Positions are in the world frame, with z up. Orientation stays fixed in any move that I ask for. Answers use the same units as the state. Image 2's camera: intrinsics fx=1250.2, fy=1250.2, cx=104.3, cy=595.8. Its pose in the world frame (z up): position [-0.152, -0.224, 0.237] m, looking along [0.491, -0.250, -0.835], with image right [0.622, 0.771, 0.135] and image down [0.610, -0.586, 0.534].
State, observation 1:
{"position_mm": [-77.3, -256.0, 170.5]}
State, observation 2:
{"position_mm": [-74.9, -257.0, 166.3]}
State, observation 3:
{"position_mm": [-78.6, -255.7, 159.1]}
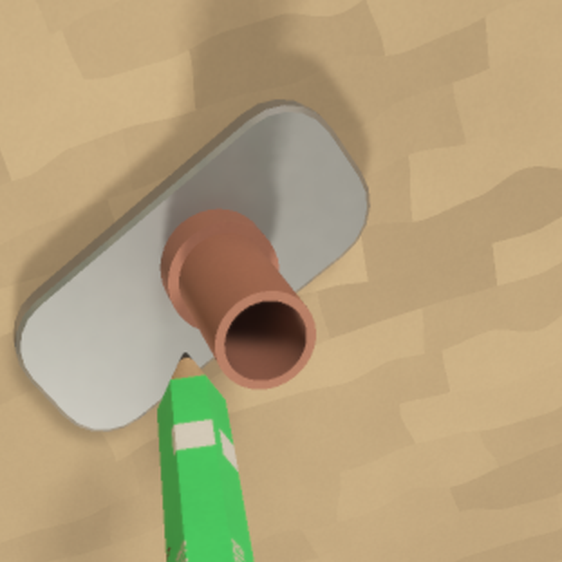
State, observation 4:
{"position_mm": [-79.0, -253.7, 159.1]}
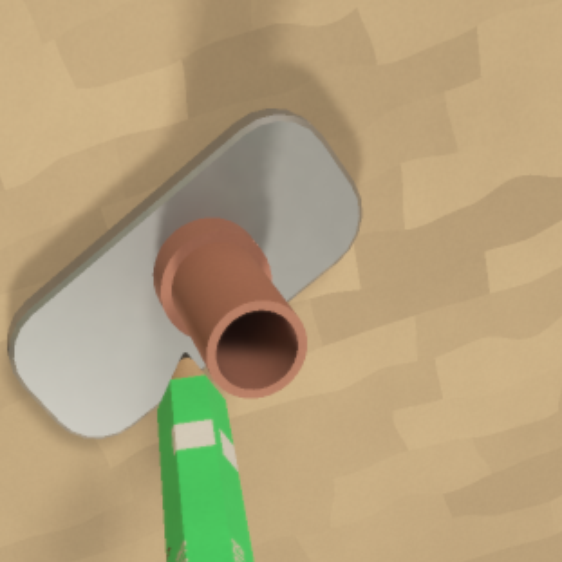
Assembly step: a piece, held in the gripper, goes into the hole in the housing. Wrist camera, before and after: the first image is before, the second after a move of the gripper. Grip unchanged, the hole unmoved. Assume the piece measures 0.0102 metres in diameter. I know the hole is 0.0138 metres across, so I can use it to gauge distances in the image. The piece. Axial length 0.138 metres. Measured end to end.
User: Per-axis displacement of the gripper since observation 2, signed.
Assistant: [-4.1, 3.3, -7.2]
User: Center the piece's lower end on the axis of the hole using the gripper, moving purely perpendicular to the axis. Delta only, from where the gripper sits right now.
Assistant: [8.5, 9.2, 0.0]
